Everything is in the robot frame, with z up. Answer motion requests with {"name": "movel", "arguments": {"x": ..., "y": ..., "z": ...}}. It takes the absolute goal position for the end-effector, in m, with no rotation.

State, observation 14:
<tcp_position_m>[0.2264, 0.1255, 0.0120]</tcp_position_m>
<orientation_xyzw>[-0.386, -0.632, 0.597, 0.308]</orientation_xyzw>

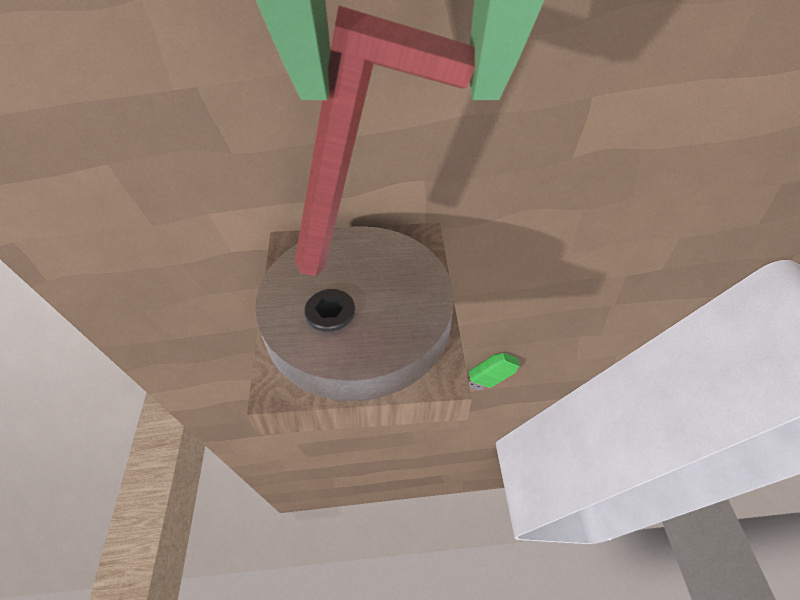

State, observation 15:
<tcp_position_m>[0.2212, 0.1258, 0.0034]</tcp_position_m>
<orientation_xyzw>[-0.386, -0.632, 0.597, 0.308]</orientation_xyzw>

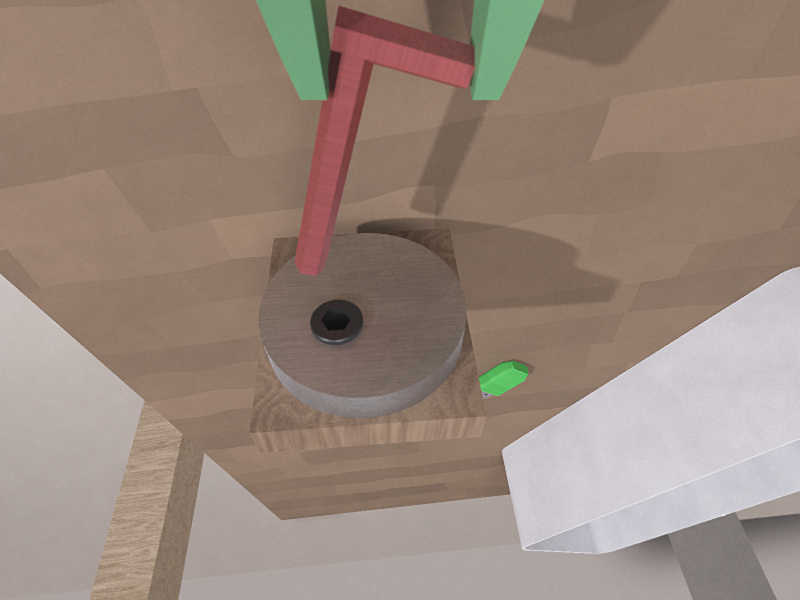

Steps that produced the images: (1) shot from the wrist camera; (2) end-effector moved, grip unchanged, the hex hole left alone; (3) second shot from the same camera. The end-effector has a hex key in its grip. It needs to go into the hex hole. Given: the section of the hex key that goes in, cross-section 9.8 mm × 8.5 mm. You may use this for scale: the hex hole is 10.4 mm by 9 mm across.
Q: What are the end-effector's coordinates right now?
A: [0.2212, 0.1258, 0.0034]
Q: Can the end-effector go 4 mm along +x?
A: {"name": "movel", "arguments": {"x": 0.2252, "y": 0.1258, "z": 0.0034}}
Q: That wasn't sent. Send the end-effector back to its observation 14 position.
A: {"name": "movel", "arguments": {"x": 0.2264, "y": 0.1255, "z": 0.0120}}
